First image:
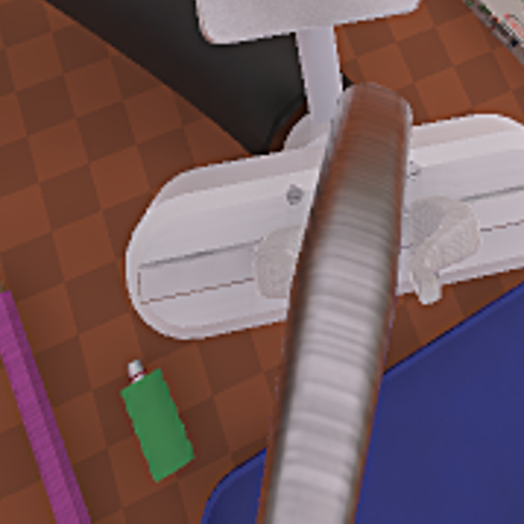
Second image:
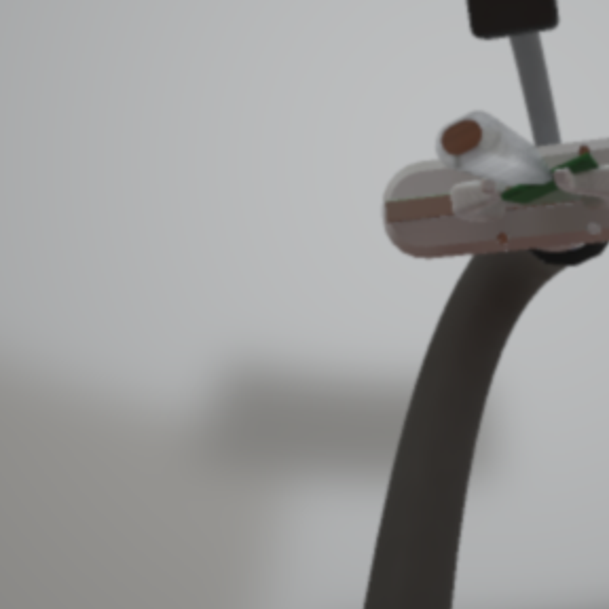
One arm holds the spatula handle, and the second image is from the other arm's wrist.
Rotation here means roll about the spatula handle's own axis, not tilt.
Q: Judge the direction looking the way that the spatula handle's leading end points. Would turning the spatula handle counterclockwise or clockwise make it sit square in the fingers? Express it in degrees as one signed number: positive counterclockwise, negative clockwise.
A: 18
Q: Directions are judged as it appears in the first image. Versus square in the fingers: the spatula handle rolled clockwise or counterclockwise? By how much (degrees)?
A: clockwise, 18 degrees
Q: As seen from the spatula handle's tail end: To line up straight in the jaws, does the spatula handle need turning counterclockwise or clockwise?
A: counterclockwise
